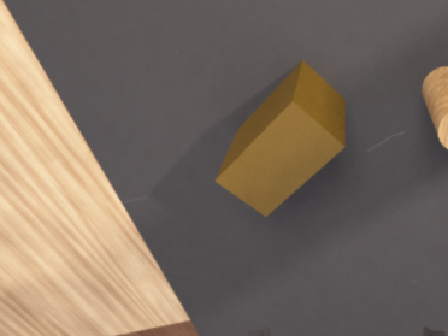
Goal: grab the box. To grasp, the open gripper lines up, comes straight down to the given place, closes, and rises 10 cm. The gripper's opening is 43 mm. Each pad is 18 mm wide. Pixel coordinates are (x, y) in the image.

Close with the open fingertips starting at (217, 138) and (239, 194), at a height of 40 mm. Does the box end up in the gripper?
No
